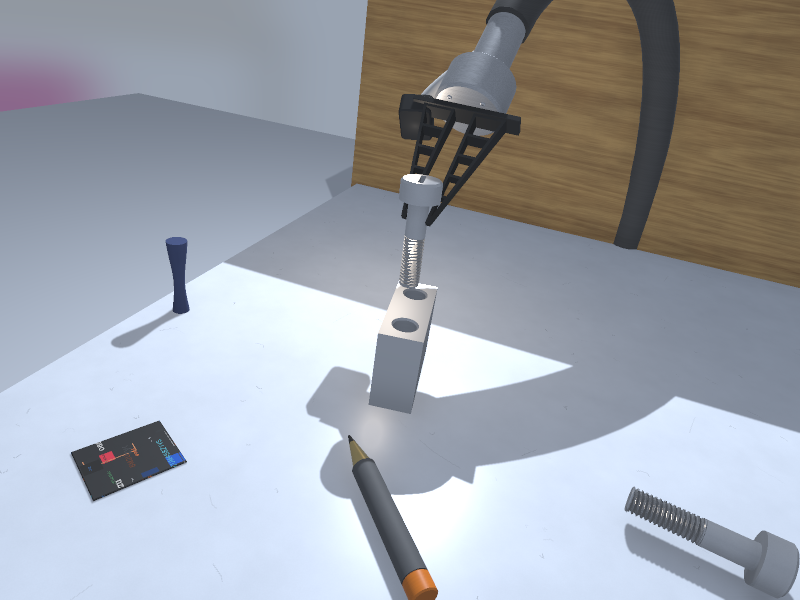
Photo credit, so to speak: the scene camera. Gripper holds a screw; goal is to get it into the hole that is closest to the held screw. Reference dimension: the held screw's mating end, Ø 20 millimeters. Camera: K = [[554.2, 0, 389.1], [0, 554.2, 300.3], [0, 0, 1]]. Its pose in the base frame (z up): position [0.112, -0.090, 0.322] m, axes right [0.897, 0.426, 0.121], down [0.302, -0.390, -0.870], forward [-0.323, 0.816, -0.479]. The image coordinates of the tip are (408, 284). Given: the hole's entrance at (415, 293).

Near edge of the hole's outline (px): (414, 298)
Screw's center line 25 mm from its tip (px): (411, 260)
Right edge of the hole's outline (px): (426, 295)
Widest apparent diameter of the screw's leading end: 19 px
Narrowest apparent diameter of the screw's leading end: 8 px
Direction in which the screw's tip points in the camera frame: [-0.10, 0.89, 0.45]
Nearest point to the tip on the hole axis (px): (415, 290)
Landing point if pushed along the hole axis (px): (408, 287)
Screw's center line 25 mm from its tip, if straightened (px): (412, 260)

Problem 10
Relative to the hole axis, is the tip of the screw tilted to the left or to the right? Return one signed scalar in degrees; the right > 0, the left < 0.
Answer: 1

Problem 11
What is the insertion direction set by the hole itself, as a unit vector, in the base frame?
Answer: [0.00, 0.00, -1.00]

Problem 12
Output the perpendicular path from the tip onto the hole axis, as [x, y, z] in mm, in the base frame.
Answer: [10.9, -7.7, 0.0]

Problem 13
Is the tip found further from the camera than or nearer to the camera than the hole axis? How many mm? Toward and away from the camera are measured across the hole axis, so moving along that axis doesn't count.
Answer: Further, 10.9 mm

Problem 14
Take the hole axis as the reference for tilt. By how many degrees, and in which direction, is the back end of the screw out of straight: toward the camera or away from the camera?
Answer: 2°, away from the camera

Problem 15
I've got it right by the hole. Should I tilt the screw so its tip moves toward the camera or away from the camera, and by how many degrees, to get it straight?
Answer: Tip away from the camera, 2°

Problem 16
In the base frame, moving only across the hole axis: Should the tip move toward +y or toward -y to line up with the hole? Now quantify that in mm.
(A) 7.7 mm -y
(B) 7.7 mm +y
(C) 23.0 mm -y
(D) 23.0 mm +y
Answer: A

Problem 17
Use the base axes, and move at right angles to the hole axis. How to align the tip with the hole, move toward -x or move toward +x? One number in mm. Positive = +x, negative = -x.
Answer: 10.9
